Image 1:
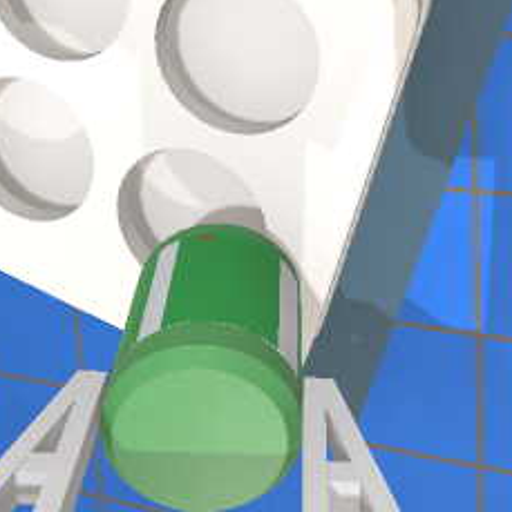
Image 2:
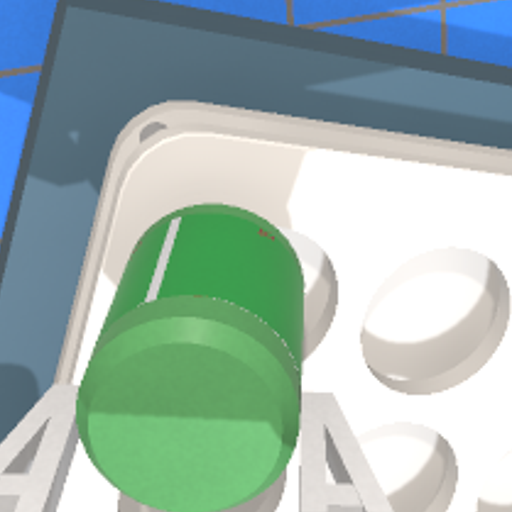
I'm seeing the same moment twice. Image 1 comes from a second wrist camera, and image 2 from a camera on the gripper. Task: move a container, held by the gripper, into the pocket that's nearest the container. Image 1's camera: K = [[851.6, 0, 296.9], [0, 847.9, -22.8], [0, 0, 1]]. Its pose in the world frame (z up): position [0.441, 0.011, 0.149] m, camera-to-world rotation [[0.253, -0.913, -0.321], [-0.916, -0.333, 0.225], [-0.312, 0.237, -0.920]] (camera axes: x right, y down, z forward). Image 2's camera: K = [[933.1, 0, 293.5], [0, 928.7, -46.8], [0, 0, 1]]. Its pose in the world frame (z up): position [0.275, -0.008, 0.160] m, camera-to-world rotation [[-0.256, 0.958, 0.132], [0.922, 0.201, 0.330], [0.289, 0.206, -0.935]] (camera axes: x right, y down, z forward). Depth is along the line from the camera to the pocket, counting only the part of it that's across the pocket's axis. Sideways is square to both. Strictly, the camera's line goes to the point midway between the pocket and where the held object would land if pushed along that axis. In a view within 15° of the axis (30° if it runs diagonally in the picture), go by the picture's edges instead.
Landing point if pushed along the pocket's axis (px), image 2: [211, 266]
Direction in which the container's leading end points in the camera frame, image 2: [0.03, -0.20, 0.98]
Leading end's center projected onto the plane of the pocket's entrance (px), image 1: [228, 275]
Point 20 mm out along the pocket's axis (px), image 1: [132, 290]
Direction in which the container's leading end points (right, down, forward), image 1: [-0.01, -0.26, 0.96]
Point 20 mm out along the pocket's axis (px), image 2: [290, 387]
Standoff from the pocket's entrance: 4 mm

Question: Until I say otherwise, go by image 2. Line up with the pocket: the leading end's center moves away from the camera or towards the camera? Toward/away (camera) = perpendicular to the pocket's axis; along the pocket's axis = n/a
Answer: Away

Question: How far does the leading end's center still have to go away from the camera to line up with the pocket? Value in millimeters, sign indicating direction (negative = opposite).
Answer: +10
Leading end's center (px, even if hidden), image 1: [220, 287]
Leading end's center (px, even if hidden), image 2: [216, 279]

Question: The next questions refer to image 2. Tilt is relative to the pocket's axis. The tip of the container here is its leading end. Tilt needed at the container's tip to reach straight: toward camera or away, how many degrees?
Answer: Toward, 7.2°

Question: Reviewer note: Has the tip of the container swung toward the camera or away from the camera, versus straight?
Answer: The tip has swung 7.2° away from the camera.
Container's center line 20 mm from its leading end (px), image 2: [199, 361]
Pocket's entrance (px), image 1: [190, 224]
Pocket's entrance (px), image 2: [255, 307]
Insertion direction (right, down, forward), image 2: [-0.29, -0.21, 0.93]

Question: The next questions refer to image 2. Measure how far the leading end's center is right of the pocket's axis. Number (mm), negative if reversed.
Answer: -4

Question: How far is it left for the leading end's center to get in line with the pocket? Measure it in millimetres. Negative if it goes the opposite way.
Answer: -4

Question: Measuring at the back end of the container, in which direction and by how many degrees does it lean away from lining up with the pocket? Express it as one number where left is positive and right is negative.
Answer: +17.2°
